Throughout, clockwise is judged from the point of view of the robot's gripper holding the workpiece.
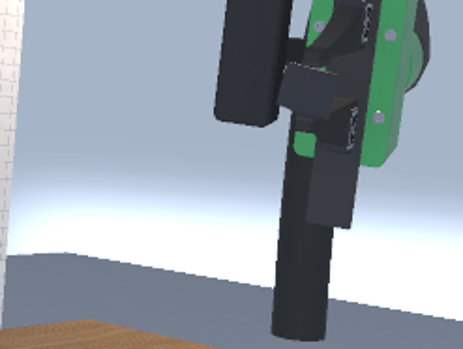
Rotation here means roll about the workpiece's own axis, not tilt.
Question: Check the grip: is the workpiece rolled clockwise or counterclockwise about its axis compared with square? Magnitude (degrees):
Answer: 8 degrees counterclockwise
